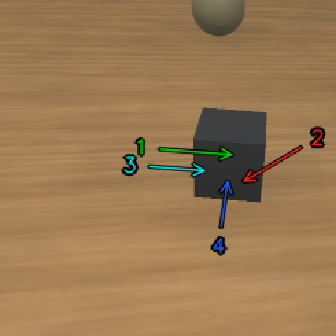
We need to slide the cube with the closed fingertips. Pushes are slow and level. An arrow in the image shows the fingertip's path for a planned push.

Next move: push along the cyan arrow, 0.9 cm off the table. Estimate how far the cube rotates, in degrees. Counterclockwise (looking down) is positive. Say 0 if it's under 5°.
16
